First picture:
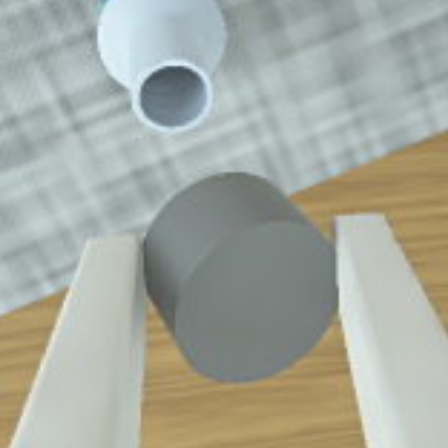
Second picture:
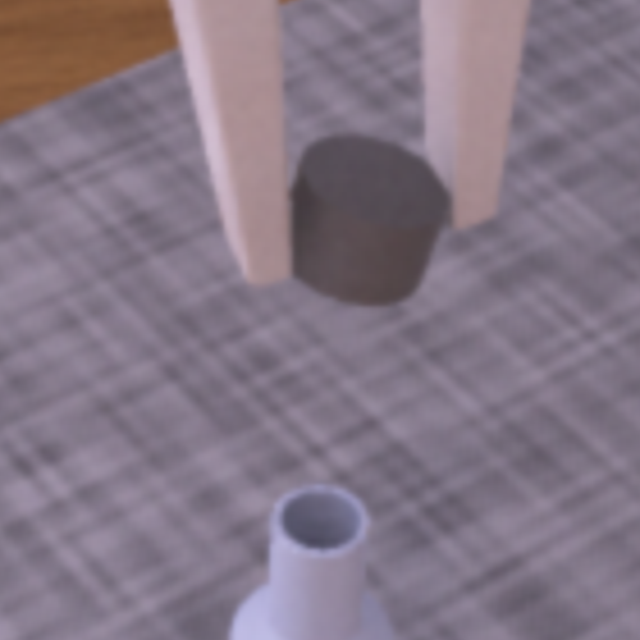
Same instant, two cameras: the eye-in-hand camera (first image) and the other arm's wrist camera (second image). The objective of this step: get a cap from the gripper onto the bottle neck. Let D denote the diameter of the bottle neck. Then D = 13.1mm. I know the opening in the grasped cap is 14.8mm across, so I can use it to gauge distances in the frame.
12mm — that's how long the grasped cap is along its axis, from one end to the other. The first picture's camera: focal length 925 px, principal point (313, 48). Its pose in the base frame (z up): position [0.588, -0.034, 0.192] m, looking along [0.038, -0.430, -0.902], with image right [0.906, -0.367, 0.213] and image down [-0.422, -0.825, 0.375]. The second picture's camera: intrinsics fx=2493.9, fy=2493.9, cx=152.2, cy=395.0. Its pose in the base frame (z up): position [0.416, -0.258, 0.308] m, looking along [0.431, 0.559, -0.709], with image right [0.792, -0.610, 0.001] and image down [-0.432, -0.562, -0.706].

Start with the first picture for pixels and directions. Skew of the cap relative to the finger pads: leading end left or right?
left
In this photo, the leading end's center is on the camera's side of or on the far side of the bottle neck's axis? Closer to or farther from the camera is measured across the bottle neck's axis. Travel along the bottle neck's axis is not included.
camera's side
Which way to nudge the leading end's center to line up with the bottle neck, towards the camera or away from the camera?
away
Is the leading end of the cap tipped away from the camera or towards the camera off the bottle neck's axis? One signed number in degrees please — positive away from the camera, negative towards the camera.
+0.6
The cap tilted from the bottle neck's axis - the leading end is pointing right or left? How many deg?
14.4° left
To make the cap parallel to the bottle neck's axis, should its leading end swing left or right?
right
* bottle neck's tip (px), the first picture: (173, 96)
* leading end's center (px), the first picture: (219, 246)
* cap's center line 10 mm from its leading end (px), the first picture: (254, 293)
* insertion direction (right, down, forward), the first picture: [-0.21, -0.38, 0.90]
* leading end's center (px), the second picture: (348, 259)
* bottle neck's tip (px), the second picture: (320, 519)
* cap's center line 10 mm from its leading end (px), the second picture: (371, 194)
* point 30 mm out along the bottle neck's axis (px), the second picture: (332, 360)
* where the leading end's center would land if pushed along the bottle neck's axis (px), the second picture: (329, 506)
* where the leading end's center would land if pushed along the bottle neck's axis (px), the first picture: (184, 84)
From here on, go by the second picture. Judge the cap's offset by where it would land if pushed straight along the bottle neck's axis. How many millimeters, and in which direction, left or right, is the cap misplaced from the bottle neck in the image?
1.0 mm, right
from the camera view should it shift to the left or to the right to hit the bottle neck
to the left
